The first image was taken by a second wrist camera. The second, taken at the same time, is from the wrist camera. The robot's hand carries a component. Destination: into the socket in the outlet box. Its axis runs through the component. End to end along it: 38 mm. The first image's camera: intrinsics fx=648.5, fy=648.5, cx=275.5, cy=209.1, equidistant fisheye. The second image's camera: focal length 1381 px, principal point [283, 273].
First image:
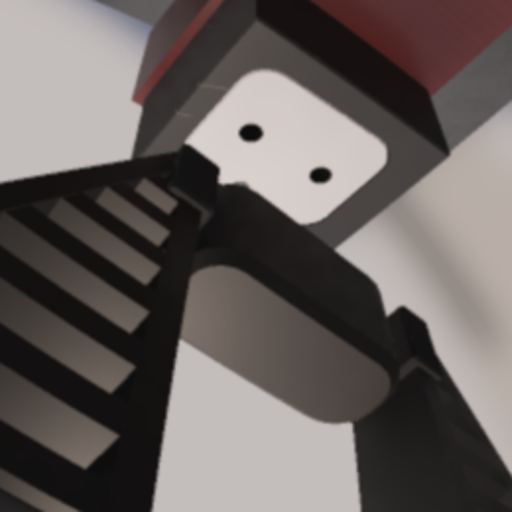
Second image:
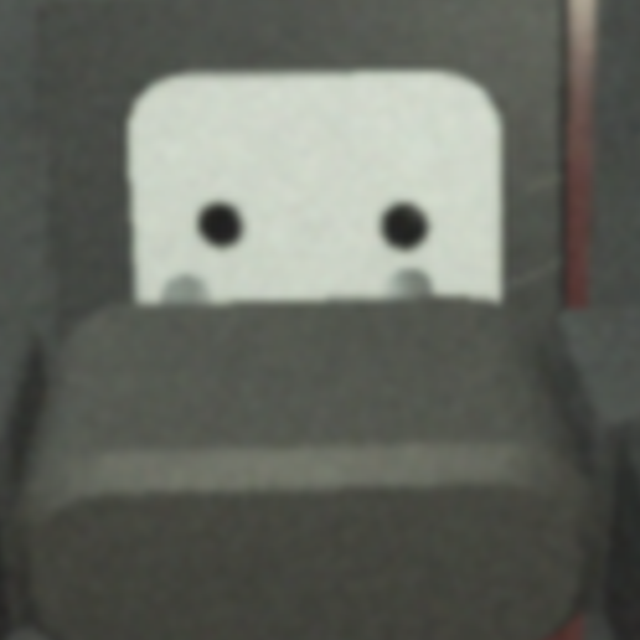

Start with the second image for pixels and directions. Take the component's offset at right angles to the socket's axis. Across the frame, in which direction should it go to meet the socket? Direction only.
left

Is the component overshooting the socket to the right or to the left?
right

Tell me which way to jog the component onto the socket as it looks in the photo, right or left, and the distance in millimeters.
Left, 3 millimeters

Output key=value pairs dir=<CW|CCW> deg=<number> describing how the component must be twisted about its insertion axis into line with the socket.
dir=CCW deg=2

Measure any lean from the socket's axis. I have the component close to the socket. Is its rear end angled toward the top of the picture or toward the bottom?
Bottom

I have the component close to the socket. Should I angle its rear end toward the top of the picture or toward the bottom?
Top

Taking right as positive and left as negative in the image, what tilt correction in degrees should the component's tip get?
12°

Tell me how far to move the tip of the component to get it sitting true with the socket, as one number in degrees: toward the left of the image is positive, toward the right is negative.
-12°

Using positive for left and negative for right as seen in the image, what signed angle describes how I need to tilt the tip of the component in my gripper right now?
-12°

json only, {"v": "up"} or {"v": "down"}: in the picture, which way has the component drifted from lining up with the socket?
{"v": "down"}
